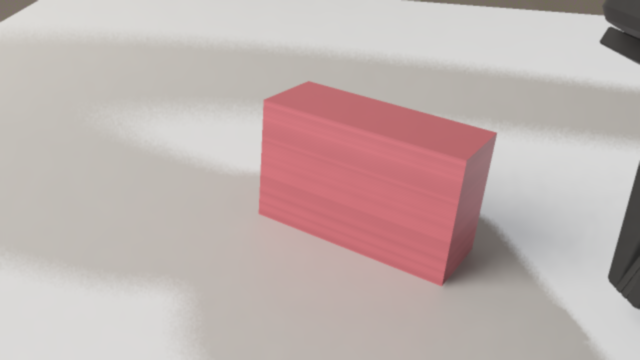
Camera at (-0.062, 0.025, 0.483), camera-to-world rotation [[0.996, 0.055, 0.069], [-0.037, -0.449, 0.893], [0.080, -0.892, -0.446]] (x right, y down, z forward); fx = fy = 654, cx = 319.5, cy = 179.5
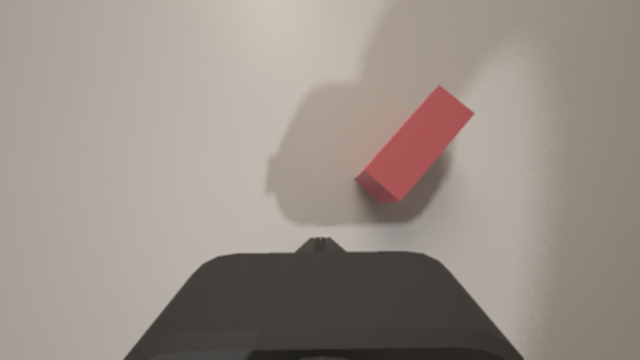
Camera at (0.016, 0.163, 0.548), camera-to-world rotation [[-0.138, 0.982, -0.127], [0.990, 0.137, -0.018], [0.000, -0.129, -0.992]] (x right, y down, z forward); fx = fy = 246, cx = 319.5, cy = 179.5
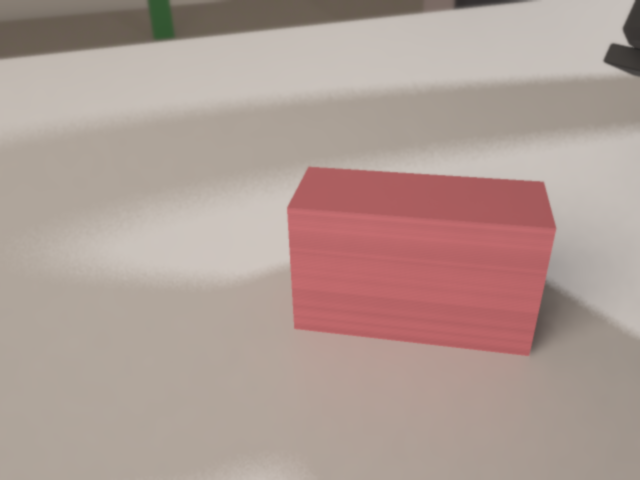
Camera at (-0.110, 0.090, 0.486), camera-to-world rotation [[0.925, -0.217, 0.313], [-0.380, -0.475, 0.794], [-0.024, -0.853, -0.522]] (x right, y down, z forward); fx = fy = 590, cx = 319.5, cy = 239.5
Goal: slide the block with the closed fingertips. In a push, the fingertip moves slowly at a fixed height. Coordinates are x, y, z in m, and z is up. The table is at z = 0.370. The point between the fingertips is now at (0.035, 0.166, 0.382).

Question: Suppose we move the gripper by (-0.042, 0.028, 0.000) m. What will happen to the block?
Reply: It slides along with almost no turn.

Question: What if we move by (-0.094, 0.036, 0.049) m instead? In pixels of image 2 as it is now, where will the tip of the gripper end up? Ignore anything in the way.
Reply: (416, 73)
